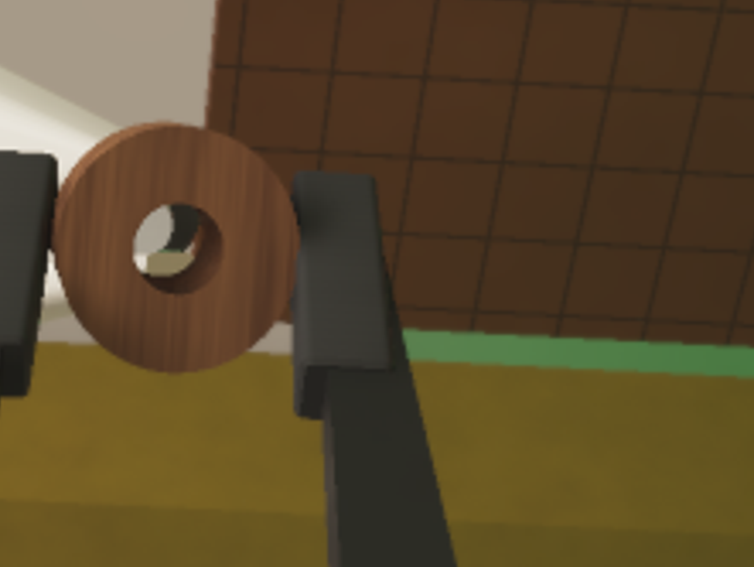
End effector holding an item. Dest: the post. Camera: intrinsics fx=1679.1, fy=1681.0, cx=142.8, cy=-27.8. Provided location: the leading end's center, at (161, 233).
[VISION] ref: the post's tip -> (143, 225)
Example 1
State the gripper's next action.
Swing the item's rear end 6° to the left and 3° toward the top of the picture, pivoting on its leading end. Move the item 2.2 mm to the left. Then push it straight on.
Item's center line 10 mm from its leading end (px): (172, 243)
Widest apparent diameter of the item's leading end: 225 px
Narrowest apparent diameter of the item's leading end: 220 px
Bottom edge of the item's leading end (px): (161, 346)
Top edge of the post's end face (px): (143, 195)
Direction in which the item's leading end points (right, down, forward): [-0.09, 0.06, 0.99]
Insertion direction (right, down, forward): [0.01, 0.12, 0.99]
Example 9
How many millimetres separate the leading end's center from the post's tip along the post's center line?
Hard to tell when looking along the axis: roughly 1 to 21 mm. A look from the side would help.
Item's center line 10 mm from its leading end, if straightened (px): (161, 237)
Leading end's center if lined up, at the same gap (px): (140, 231)
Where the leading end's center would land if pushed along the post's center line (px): (162, 227)
